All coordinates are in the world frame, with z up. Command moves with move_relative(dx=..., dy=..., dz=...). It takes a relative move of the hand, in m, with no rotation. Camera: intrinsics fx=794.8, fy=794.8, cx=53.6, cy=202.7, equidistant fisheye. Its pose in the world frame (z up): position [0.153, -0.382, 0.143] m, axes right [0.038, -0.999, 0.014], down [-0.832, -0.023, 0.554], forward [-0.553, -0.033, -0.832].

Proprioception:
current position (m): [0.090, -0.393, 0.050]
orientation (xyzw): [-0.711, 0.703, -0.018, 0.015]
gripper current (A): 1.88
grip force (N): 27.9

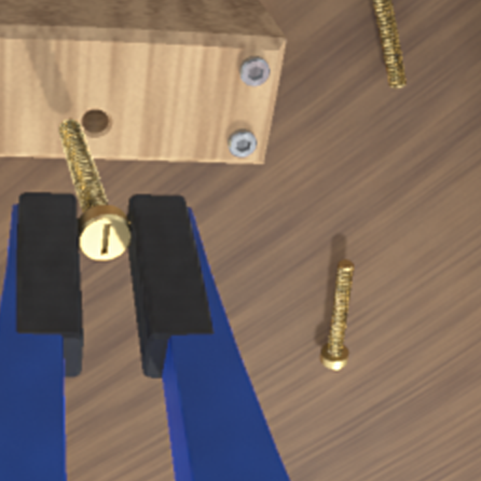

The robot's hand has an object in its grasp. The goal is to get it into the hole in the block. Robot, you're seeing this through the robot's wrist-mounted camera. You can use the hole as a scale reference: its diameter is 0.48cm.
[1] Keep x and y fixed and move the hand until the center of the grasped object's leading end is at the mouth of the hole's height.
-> move_relative(dx=0.000, dy=0.000, dz=-0.003)
